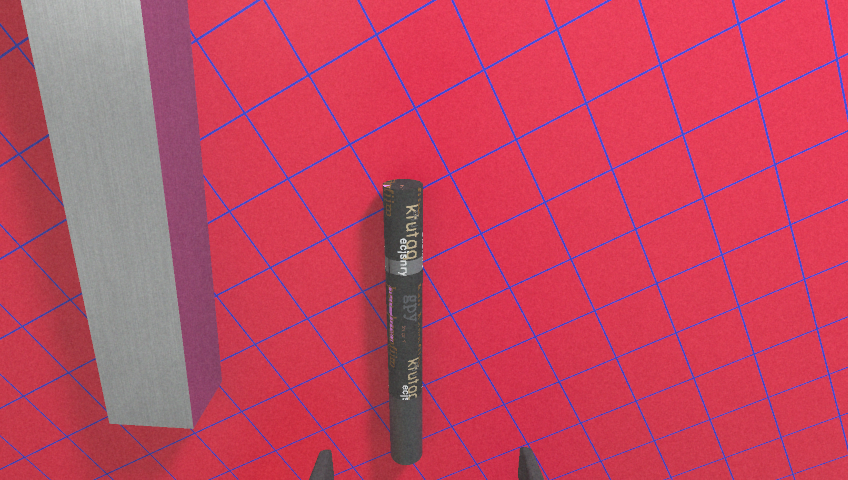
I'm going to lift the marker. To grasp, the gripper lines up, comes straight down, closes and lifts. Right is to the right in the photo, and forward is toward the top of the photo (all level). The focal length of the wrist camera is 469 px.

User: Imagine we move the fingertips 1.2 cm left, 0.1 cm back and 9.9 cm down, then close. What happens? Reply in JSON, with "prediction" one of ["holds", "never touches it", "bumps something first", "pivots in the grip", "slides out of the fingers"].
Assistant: {"prediction": "holds"}

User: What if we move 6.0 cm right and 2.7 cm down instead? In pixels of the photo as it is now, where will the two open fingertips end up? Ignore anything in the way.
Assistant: [553, 388] and [705, 386]

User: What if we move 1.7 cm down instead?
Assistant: [343, 412] and [506, 410]
